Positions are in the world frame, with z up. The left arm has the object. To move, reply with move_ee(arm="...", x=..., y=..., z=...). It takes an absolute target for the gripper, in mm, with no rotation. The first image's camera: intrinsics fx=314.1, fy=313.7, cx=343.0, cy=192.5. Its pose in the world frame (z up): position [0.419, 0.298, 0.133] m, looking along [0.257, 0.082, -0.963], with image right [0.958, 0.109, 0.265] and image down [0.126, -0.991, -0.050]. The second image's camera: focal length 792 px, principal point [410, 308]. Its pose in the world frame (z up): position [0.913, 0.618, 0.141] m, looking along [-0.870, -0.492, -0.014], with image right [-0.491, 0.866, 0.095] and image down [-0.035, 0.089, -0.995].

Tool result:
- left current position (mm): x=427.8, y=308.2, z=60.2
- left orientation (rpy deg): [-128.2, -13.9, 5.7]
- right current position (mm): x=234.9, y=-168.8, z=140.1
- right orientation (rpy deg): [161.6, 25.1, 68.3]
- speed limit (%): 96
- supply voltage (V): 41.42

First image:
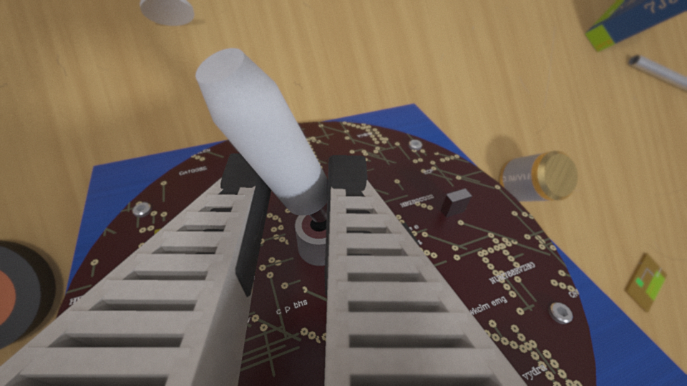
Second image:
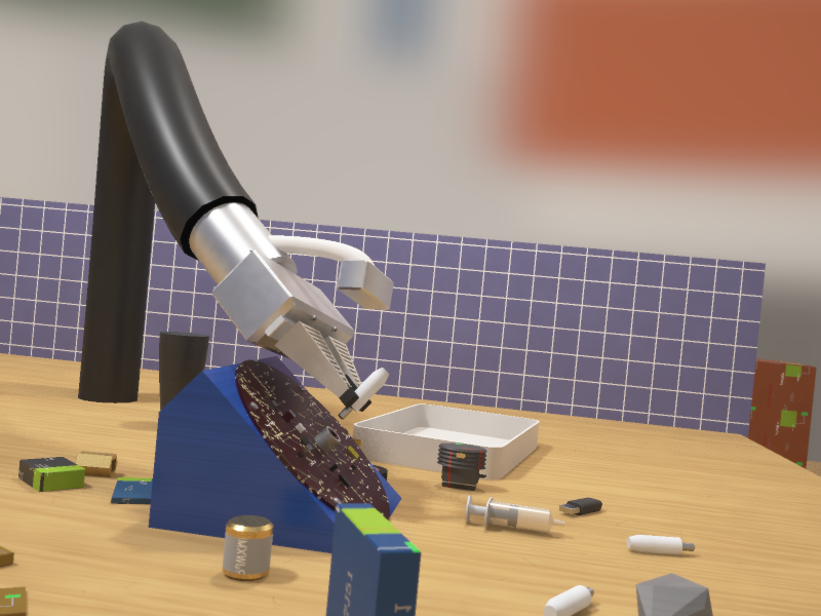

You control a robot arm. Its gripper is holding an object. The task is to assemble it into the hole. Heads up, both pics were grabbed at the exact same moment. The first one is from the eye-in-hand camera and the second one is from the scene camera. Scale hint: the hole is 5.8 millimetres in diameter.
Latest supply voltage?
41.42 V
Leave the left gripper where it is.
move_ee(arm="left", x=427.8, y=308.2, z=60.2)
